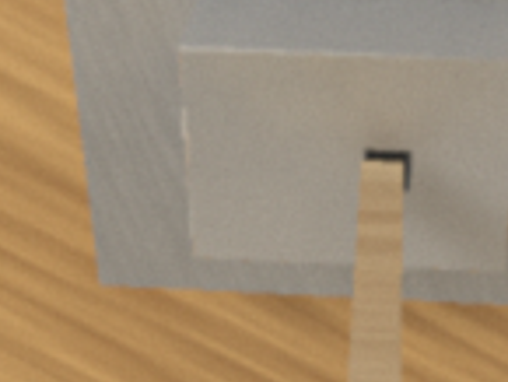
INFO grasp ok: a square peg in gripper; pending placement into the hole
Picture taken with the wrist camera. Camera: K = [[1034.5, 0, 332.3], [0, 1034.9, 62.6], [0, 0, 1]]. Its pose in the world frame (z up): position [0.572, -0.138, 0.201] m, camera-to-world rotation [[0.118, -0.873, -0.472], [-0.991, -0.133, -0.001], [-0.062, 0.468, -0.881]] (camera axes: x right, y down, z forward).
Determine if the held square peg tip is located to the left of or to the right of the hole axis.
left

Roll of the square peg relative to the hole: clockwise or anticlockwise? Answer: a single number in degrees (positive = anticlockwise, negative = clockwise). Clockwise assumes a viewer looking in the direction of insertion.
0

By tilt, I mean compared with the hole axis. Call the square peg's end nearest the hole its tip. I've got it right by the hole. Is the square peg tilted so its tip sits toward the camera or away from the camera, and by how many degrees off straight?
Tip toward the camera, 10°

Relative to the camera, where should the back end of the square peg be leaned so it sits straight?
Toward the camera

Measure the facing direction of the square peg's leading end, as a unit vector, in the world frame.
[0.17, 0.02, -0.98]

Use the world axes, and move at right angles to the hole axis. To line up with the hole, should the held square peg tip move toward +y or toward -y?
-y

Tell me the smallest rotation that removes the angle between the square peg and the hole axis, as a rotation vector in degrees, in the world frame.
[-1, 10, 0]

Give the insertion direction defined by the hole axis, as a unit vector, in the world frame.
[0.00, 0.00, -1.00]
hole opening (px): [387, 170]
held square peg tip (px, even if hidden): [381, 175]
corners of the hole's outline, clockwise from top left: [364, 149], [412, 151], [410, 190], [363, 188]
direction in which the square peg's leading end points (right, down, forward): [0.06, -0.62, 0.79]
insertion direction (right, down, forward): [0.06, -0.47, 0.88]
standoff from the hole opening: 1.7 mm
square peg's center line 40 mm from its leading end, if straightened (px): [376, 333]
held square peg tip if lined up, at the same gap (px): [387, 175]
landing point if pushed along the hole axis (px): [381, 169]
